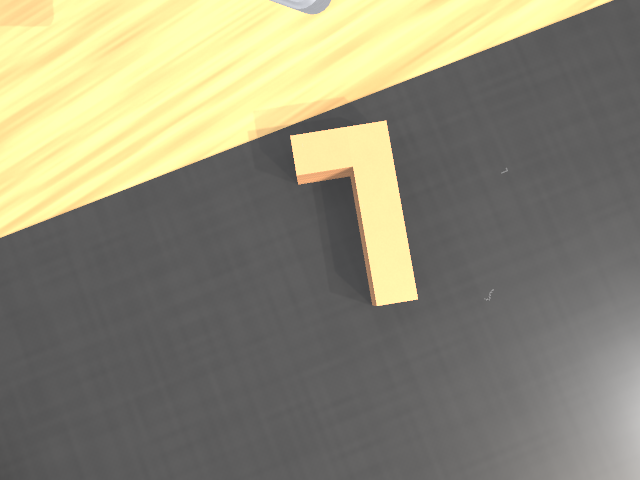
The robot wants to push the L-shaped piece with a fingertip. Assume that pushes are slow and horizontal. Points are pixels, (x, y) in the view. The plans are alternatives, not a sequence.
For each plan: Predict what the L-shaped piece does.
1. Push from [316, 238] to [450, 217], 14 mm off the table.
It slides, and turns counterclockwise by about 50° (seen from above).
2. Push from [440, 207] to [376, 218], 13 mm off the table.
It slides, and turns clockwise by about 20° (seen from above).
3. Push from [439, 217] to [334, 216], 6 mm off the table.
It slides, and turns clockwise by about 35° (seen from above).
